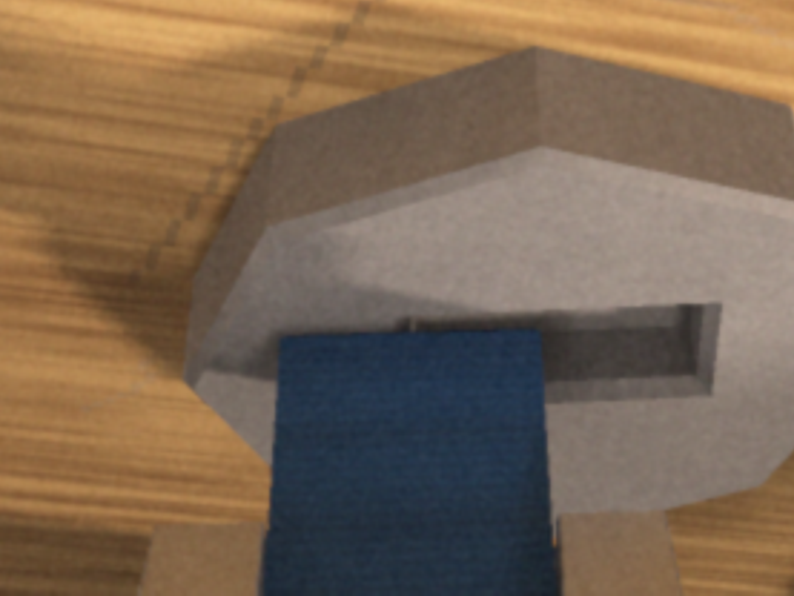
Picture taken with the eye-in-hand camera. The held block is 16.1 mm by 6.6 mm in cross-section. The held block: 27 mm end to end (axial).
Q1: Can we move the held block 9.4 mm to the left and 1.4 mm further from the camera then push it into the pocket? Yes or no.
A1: No. That move goes the wrong way. Roll the held block 2° anticlockwise, as seen from its back end. Move the held block 9.4 mm to the right and 1.4 mm further from the camera. Then slide it straight in.
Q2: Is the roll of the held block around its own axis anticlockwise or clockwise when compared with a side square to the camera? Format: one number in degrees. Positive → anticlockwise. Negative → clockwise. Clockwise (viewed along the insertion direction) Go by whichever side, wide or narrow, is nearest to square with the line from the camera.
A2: 0
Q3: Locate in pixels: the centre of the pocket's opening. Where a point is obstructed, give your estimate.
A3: [557, 357]
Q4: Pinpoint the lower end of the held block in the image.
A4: [410, 356]
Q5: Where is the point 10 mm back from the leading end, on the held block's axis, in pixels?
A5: [410, 520]
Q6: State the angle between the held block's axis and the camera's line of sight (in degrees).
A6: 60
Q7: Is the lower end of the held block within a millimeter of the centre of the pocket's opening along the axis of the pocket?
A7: Yes
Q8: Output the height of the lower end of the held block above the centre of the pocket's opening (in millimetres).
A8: 0.2
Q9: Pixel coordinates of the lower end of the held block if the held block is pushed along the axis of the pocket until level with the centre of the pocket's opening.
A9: [410, 353]
